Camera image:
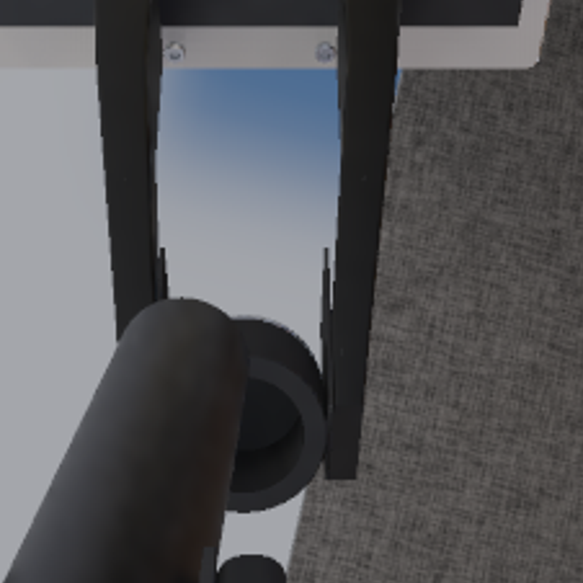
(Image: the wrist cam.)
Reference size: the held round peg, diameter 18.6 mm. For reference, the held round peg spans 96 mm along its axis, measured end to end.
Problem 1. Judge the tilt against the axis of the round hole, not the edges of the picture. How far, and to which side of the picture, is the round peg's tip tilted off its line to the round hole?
2° to the right
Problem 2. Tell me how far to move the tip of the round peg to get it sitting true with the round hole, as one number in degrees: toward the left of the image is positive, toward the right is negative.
2°
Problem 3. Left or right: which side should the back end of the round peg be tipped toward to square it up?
Right
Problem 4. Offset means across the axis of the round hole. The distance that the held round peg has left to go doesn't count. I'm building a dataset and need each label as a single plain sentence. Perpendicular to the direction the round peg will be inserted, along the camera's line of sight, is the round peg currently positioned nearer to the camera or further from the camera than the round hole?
It is positioned nearer to the camera.
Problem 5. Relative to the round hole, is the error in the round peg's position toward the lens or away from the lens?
Toward the lens
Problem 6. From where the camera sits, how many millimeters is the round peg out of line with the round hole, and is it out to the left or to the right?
10 mm, to the left
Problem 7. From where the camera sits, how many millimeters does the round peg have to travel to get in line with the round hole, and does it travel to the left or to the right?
10 mm, to the right
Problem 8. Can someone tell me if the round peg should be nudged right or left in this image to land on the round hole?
It should be nudged right.
